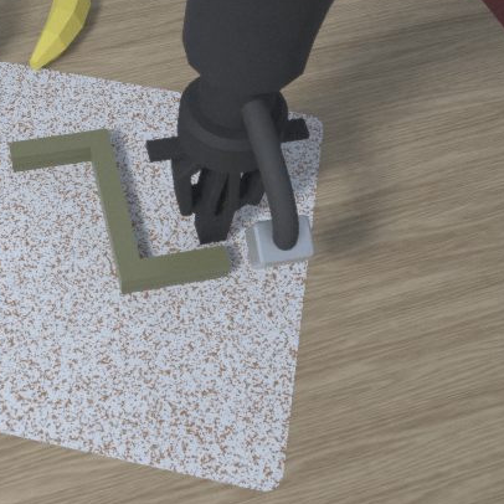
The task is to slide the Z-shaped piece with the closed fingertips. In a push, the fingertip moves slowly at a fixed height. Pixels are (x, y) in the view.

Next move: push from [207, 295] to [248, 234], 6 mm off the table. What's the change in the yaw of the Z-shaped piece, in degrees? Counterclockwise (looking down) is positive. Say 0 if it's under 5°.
21
